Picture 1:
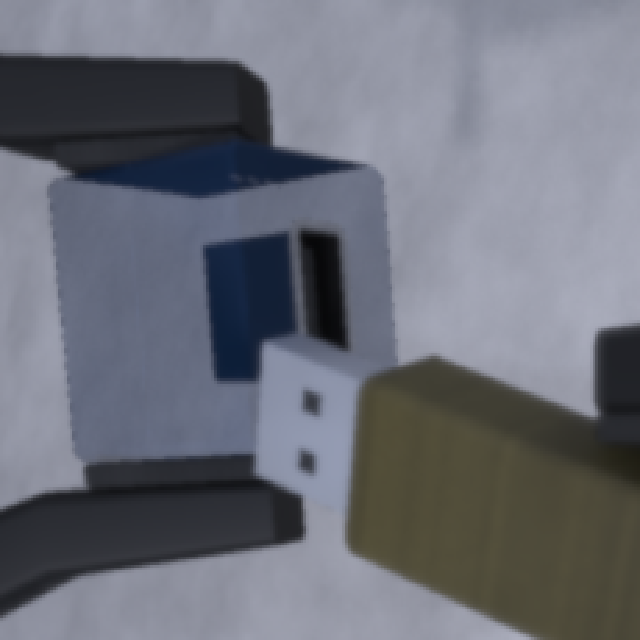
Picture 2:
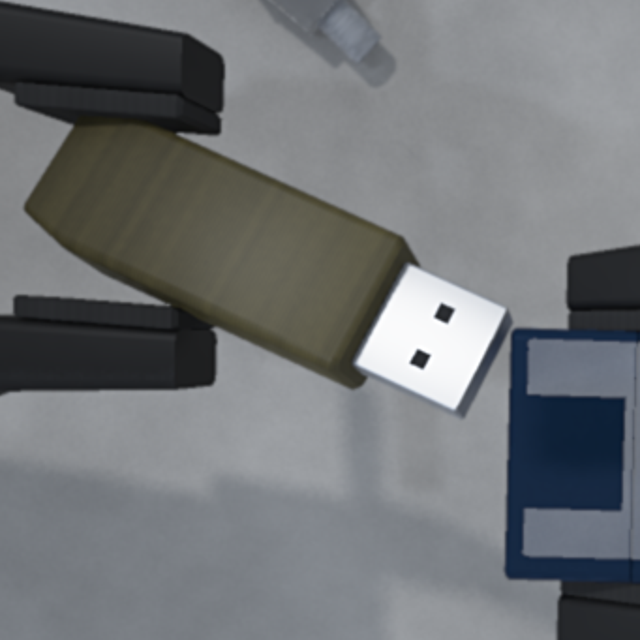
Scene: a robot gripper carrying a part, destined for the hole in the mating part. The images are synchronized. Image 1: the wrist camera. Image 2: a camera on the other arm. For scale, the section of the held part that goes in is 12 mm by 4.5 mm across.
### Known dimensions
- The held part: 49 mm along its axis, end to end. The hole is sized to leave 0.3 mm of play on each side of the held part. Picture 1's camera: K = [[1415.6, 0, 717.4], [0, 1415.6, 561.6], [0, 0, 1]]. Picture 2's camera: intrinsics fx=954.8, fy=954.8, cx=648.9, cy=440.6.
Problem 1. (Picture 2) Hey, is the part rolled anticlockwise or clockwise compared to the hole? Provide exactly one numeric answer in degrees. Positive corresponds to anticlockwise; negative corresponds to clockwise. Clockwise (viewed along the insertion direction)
12
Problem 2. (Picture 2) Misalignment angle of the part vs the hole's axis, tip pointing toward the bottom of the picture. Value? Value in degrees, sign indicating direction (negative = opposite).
23
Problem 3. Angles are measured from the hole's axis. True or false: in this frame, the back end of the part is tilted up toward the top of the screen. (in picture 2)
True
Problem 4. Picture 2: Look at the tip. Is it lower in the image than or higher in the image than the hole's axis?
higher
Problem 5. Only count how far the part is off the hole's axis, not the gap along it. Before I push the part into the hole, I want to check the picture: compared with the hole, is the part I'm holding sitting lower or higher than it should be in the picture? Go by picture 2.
higher
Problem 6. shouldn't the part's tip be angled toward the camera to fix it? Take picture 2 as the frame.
no
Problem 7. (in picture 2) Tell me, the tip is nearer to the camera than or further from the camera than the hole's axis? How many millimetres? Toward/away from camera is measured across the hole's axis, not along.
nearer, 9.1 mm
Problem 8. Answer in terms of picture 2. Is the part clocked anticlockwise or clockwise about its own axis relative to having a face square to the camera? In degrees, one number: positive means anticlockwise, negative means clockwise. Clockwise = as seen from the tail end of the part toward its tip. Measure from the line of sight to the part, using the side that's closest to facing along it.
10
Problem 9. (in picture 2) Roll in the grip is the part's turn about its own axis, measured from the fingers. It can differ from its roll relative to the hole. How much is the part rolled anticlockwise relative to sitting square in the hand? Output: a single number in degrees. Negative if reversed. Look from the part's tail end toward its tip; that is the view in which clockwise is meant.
18
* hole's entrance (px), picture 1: (324, 302)
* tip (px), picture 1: (275, 403)
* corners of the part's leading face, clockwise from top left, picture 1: (260, 341), (299, 331), (290, 461), (252, 474)
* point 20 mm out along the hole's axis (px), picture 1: (501, 279)
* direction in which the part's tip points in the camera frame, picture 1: [-0.87, -0.37, 0.34]
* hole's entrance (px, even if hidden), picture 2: (517, 450)
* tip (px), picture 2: (486, 365)
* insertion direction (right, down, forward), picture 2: [1.00, 0.03, 0.02]
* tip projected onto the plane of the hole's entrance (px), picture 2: (509, 366)
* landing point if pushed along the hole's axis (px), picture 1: (255, 405)
